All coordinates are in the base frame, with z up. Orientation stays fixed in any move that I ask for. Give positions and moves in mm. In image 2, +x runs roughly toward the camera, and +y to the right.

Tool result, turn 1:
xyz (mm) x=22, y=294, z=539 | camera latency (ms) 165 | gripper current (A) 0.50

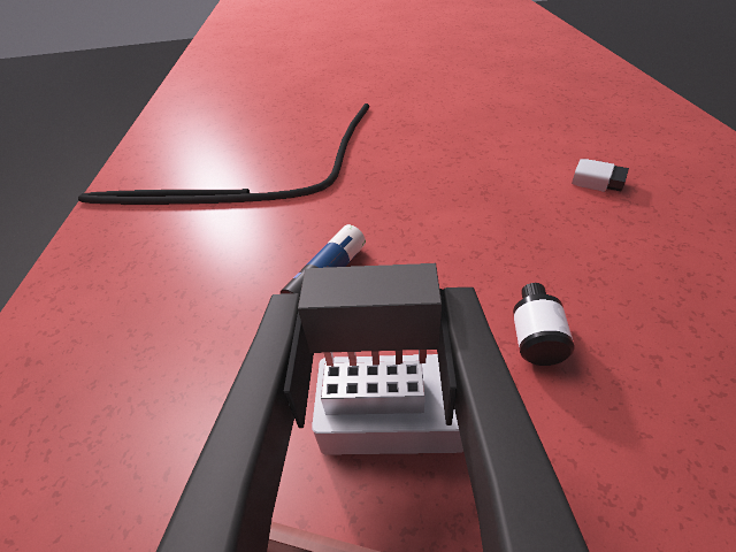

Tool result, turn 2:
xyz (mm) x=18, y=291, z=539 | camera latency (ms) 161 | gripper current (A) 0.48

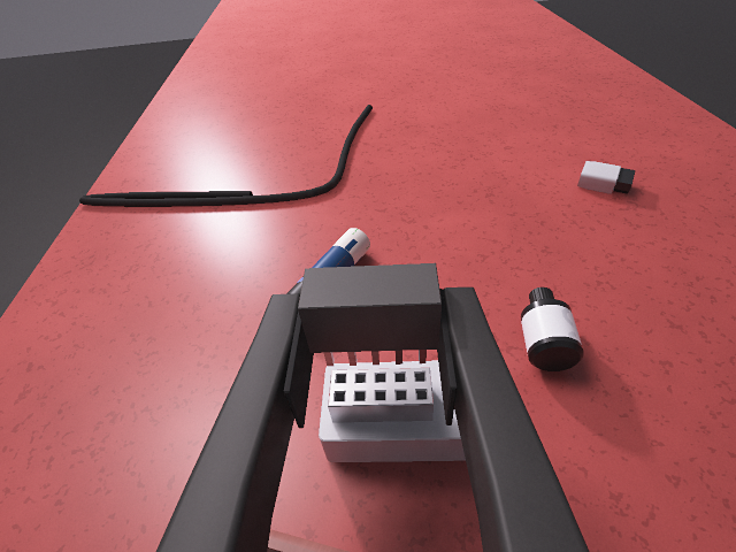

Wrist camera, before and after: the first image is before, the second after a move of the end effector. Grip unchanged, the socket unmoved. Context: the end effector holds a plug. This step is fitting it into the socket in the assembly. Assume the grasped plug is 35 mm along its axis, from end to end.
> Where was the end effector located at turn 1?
x=22, y=294, z=539
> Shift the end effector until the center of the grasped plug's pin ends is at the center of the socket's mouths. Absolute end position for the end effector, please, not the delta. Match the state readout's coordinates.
x=17, y=291, z=515
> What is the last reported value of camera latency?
161 ms
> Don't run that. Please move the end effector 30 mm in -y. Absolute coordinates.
x=18, y=261, z=539
